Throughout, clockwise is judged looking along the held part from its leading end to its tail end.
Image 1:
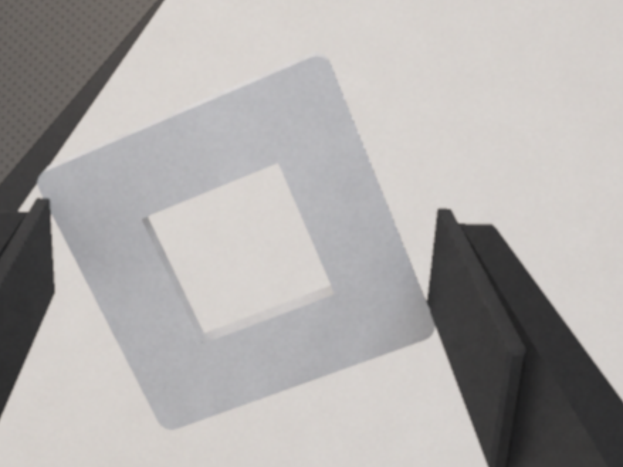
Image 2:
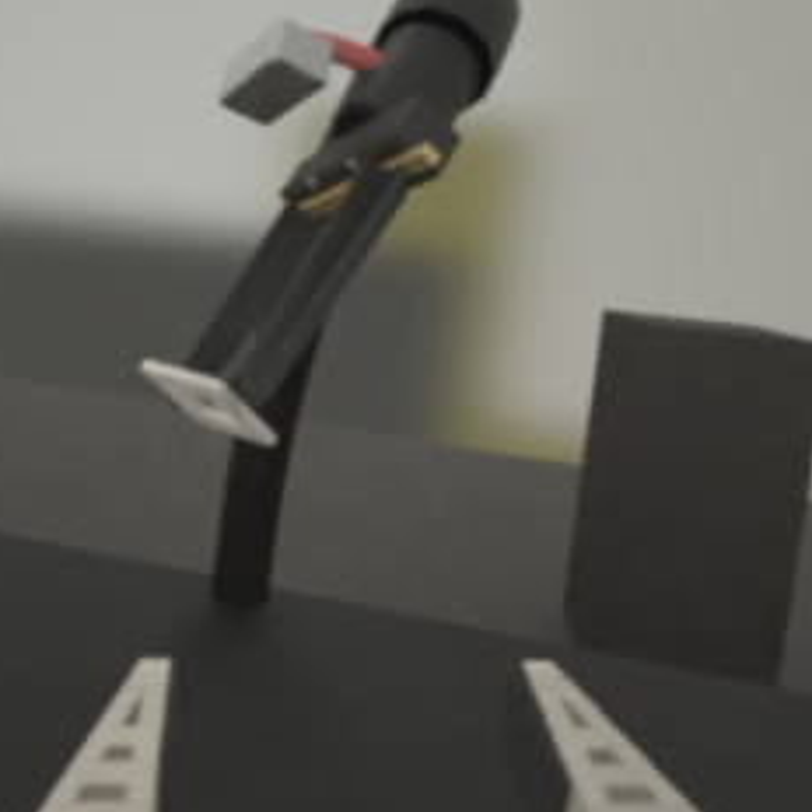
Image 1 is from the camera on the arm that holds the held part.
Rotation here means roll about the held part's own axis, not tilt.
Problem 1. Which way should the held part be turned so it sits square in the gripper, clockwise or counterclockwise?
counterclockwise
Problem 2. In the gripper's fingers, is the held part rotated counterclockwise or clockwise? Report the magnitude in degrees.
clockwise, 25°
